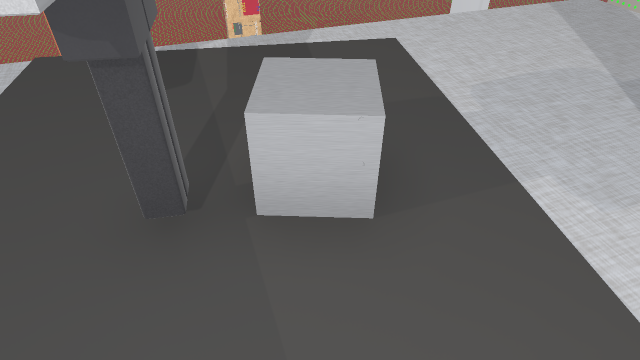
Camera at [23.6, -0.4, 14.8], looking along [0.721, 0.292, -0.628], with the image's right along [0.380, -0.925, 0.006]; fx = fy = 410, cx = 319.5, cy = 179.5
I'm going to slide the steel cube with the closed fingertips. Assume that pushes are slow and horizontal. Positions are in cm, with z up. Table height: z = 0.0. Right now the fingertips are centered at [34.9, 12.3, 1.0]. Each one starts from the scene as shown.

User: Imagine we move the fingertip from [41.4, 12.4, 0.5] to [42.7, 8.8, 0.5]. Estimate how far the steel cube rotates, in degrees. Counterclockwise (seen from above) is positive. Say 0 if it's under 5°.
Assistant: -25

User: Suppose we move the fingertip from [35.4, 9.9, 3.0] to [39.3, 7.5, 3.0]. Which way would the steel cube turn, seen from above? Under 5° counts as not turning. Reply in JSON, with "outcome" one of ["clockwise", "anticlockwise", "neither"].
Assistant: {"outcome": "anticlockwise"}

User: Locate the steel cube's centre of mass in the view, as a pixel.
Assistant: [317, 135]

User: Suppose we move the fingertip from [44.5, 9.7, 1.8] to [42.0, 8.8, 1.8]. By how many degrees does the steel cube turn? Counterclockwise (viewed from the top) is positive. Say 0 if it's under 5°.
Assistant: 16

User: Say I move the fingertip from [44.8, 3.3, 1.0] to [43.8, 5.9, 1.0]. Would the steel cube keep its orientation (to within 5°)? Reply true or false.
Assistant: false

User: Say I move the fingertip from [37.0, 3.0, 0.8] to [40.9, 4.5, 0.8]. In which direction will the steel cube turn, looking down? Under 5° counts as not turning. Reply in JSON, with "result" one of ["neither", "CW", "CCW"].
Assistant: {"result": "CCW"}
